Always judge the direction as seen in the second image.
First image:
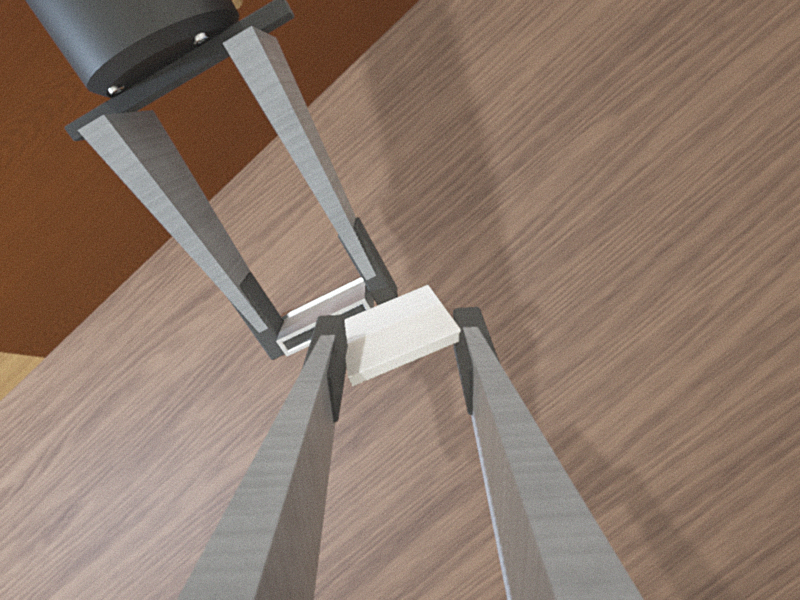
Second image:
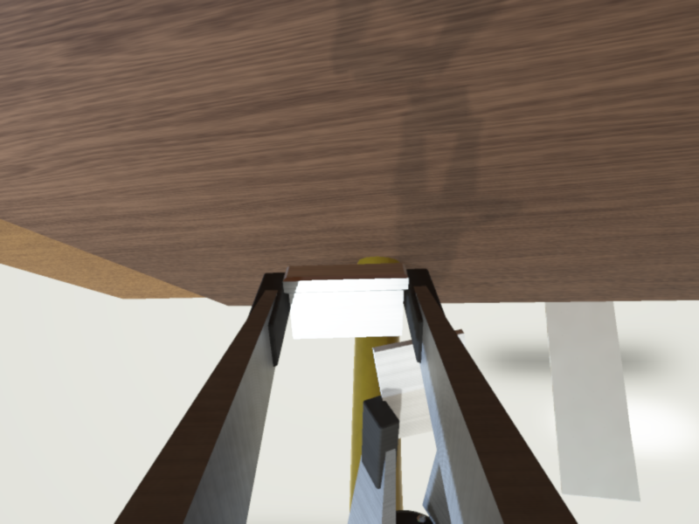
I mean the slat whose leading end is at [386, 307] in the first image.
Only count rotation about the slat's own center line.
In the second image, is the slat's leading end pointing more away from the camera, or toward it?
toward
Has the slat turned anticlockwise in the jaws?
no
